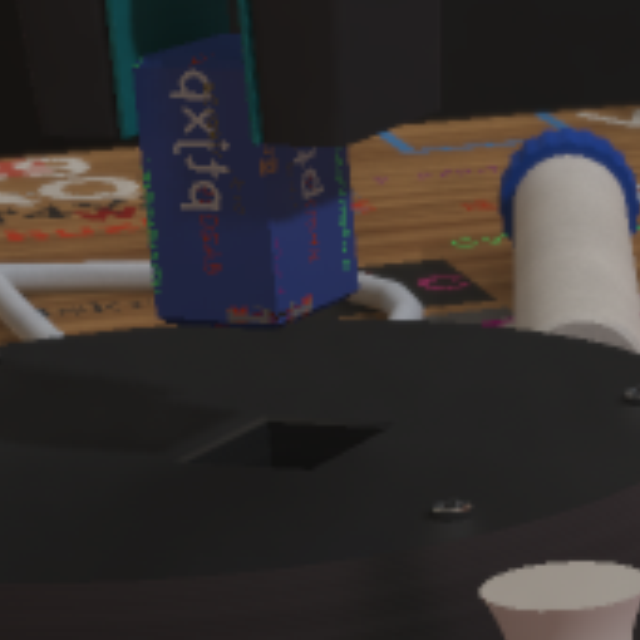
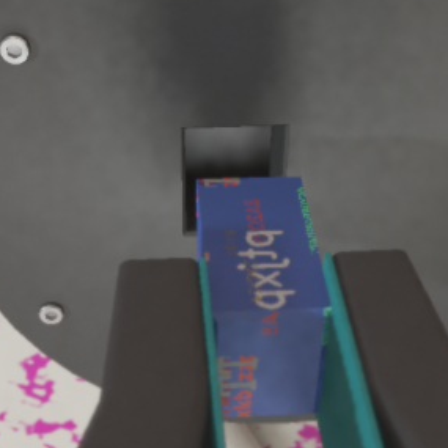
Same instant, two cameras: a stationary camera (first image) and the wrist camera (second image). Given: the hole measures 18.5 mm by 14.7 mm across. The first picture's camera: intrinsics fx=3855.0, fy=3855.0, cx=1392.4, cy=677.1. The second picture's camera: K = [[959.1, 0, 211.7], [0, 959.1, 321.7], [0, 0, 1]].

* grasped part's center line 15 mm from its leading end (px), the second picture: (257, 299)

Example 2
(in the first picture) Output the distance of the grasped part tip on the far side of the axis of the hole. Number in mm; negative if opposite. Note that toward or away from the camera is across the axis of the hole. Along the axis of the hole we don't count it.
-2.1

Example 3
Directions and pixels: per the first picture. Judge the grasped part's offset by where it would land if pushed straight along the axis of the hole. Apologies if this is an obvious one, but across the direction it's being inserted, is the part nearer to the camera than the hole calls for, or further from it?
nearer

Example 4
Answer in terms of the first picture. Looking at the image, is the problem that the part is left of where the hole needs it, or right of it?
It's left of it.

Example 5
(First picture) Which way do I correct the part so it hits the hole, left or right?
right

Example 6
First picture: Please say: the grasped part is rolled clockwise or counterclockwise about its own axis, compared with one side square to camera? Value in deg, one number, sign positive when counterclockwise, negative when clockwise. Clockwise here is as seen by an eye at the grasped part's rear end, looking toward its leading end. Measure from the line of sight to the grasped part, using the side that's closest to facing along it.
-29
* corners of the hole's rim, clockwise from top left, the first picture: (179, 460), (266, 416), (391, 424), (308, 468)
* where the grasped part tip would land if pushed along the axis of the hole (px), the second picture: (236, 168)
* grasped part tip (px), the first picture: (260, 310)
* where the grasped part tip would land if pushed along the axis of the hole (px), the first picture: (273, 447)
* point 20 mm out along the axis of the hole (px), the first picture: (269, 256)

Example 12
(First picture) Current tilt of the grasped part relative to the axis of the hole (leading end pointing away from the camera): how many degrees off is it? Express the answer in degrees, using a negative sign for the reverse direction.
0
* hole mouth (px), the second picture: (234, 182)
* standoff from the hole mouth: 14.8 mm
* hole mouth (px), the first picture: (287, 441)

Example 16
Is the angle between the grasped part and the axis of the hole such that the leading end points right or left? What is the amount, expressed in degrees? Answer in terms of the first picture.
left, 1°
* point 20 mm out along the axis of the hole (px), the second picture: (247, 265)
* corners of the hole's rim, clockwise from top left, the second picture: (185, 130), (286, 127), (279, 230), (186, 233)
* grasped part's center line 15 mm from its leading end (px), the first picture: (247, 168)
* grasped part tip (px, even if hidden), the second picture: (246, 227)
